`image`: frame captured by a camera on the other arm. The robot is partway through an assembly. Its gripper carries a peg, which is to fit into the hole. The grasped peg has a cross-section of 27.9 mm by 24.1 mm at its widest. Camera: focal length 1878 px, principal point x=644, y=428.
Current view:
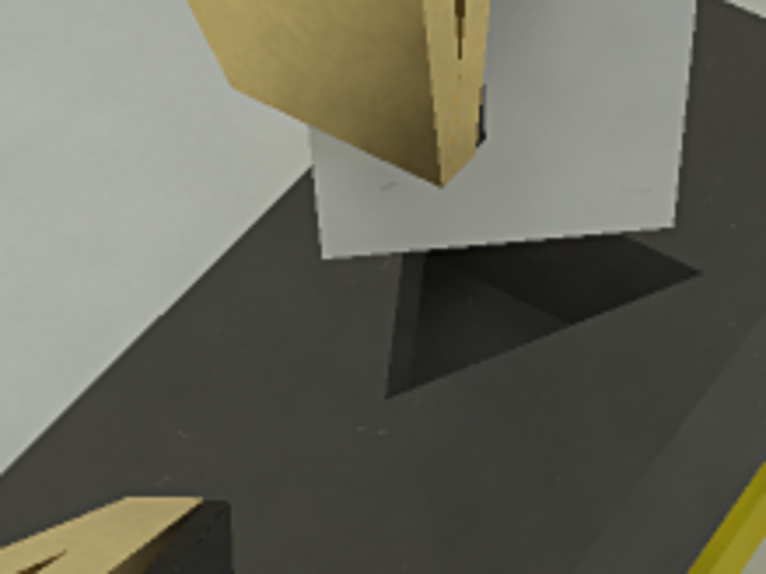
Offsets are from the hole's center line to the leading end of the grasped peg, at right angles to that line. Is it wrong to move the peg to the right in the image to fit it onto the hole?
No
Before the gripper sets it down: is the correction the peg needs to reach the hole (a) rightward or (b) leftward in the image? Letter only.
a
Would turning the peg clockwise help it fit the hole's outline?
No.
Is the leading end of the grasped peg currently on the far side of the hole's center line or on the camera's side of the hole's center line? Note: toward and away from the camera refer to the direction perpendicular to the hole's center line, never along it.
Camera's side
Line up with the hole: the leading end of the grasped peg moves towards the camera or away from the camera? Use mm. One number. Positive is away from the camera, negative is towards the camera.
5.4
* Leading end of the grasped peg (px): x=487, y=175
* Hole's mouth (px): x=502, y=265
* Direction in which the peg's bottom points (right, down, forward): [-0.06, 0.62, 0.79]
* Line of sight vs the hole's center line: 42°
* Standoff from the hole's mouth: 17.1 mm
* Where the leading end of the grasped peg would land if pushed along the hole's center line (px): x=491, y=310
